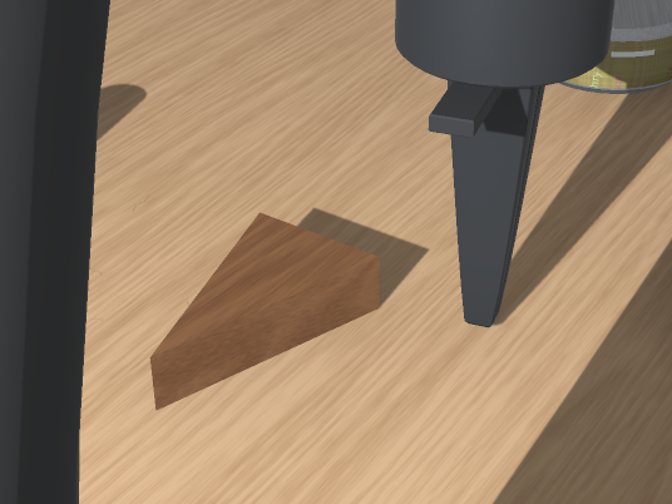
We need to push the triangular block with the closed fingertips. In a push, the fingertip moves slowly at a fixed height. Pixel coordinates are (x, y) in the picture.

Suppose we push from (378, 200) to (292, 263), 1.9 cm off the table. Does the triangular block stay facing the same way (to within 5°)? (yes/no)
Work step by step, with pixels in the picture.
In the picture, it goes mostly left.
The center of mass is at (267, 298). Projected to the push's height, it's at (267, 282).
The push's line passes through the center of mass.
Pushing left, through the center of mass, slides it with almost no turn.
Answer: yes
